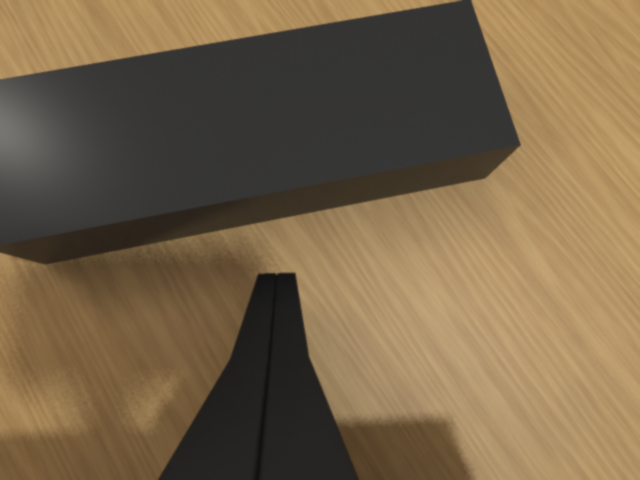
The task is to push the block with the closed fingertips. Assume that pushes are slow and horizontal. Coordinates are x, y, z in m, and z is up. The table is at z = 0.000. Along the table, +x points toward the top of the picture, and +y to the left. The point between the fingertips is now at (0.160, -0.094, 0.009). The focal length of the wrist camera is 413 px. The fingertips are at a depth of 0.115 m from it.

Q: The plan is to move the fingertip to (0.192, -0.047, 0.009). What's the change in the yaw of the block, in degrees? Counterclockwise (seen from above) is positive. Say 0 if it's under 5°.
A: -16

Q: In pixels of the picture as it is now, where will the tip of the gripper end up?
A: (120, 182)

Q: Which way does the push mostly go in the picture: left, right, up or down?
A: left

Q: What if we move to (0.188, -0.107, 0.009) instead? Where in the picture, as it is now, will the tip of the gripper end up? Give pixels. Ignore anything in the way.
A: (323, 196)

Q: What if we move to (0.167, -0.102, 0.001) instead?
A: (308, 270)

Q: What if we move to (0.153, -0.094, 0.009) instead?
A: (278, 319)

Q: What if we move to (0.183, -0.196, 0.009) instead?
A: (628, 214)

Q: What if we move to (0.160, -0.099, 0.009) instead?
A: (296, 291)

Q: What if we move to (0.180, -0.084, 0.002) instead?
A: (249, 226)
